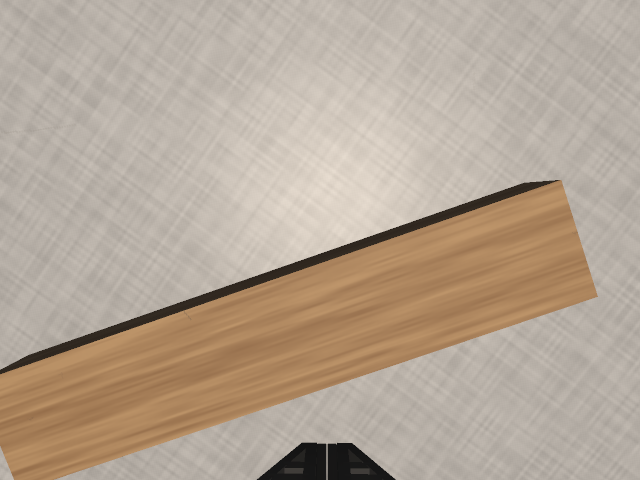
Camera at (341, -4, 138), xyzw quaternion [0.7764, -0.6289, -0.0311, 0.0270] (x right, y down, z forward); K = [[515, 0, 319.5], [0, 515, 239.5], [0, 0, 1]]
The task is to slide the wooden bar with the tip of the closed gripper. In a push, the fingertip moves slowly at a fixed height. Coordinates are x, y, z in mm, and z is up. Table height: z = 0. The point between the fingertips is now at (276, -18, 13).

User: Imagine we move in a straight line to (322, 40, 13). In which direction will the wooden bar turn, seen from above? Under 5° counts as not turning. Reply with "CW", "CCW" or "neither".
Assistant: CW
